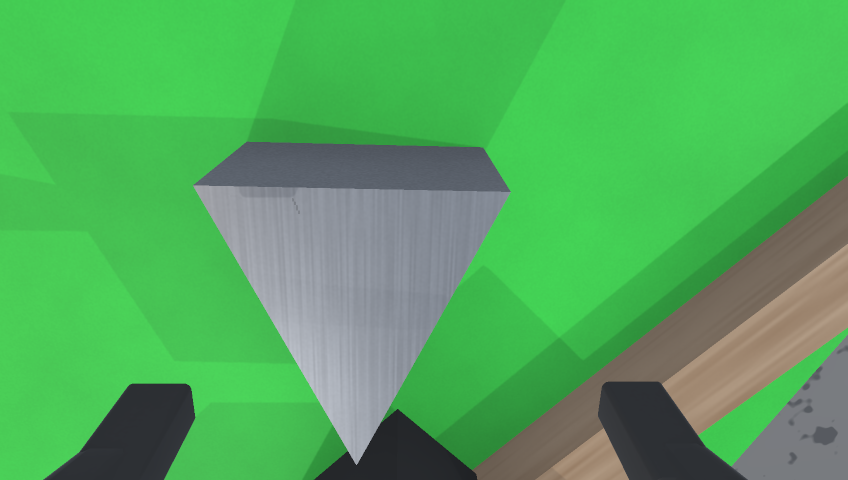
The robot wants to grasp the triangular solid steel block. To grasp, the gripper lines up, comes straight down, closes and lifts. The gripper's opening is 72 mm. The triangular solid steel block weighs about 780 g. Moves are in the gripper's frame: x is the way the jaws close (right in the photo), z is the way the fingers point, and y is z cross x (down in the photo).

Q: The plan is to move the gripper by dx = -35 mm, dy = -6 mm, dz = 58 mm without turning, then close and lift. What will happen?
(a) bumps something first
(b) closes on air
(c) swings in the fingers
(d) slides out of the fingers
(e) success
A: a

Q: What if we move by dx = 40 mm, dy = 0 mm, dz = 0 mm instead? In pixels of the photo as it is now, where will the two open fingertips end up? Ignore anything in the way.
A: (420, 400) and (813, 398)

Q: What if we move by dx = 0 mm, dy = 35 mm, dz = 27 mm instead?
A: (248, 458) and (547, 455)

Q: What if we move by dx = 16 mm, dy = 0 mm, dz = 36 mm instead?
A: (312, 308) and (617, 308)

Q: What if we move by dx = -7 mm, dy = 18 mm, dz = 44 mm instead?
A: (230, 356) and (510, 355)

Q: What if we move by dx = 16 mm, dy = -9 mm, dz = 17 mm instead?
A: (298, 309) and (656, 309)

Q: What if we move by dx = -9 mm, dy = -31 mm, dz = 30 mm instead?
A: (180, 186) and (528, 189)
